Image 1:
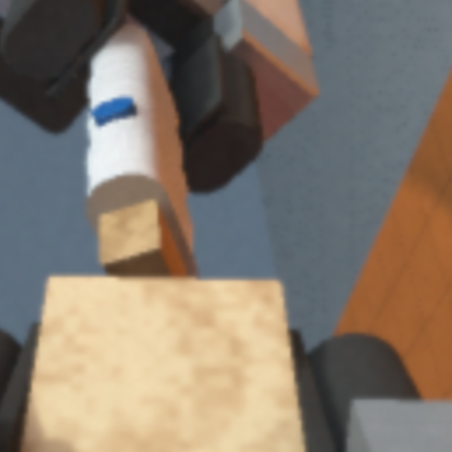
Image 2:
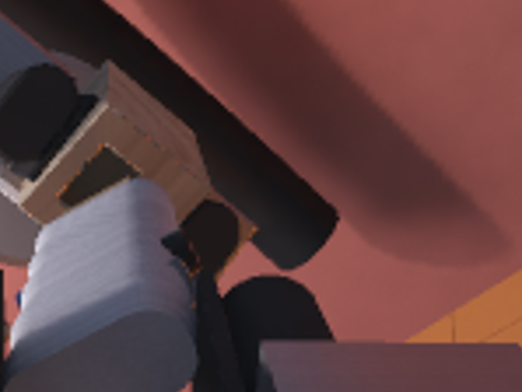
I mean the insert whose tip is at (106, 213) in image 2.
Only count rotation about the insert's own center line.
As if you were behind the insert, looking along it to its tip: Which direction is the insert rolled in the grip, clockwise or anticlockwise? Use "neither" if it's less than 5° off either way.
Anticlockwise

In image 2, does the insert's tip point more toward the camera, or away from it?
Away

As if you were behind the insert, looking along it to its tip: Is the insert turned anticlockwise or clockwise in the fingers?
Anticlockwise
